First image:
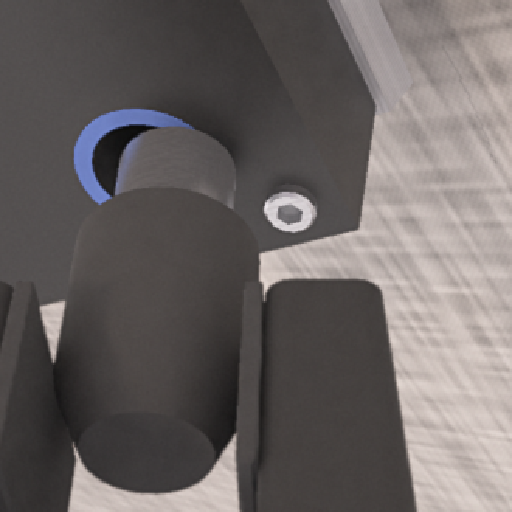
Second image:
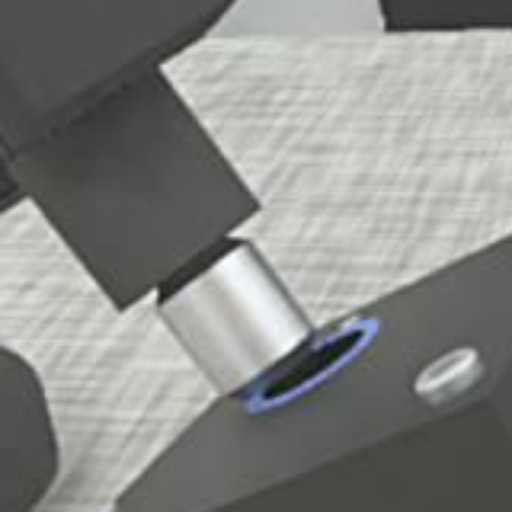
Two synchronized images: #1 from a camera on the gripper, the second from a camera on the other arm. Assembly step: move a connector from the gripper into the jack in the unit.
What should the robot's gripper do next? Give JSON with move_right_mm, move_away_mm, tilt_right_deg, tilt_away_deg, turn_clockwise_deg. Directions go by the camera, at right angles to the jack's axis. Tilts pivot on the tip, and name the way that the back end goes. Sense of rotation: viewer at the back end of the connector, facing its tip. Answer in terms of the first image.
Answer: {"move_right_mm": -2.6, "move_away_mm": 3.0, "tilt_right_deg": -7, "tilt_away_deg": 2, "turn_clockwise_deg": 0}
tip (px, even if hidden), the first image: (179, 161)
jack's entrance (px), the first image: (149, 171)
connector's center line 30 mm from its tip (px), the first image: (154, 385)
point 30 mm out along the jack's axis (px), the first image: (79, 388)
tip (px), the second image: (279, 375)
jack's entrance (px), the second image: (313, 364)
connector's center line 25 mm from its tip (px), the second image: (120, 166)
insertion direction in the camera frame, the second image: [0.52, 0.79, 0.33]
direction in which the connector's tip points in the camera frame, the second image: [0.58, 0.78, 0.23]
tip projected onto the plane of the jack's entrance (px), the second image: (282, 380)
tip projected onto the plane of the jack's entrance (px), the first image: (180, 157)

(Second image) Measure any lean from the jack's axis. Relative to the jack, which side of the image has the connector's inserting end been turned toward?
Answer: Right

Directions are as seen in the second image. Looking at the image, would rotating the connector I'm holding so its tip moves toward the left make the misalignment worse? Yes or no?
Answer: No
